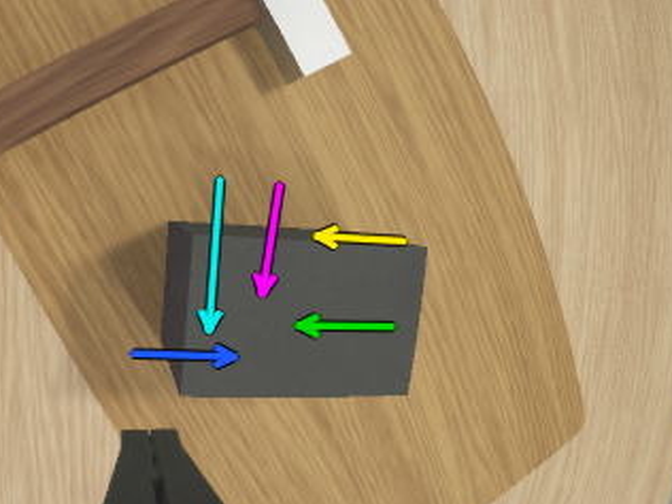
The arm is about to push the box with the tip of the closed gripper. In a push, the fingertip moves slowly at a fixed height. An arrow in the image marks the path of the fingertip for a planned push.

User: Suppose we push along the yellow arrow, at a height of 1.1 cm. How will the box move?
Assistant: It slides, and turns counterclockwise by about 15° (seen from above).
